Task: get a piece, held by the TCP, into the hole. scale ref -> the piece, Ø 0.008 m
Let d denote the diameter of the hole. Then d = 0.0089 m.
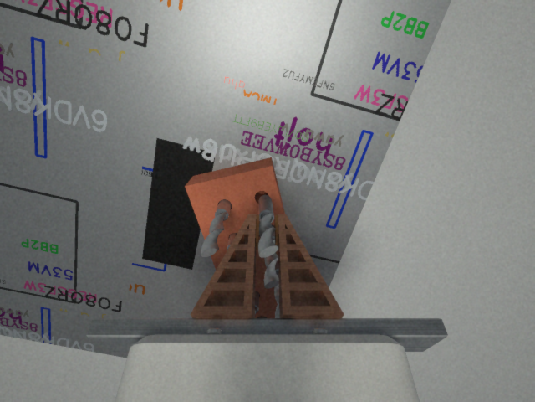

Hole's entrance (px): (261, 197)
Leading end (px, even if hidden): (265, 200)
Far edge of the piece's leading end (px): (265, 205)
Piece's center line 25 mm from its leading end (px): (266, 213)
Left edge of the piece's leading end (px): (260, 200)
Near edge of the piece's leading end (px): (265, 195)
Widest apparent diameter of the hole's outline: 14 px
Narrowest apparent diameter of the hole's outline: 13 px
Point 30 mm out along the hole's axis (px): (260, 218)
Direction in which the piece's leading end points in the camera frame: [-0.02, -0.27, 0.96]
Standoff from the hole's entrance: 1.6 mm
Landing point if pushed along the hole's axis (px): (265, 199)
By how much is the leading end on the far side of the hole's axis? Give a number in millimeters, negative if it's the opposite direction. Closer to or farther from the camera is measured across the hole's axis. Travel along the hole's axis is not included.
1.5
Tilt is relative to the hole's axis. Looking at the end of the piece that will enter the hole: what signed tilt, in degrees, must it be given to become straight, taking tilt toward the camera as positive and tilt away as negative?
7°
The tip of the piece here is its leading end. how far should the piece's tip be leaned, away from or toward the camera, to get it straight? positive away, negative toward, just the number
-7°
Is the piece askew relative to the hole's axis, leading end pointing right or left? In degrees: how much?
1 degree left
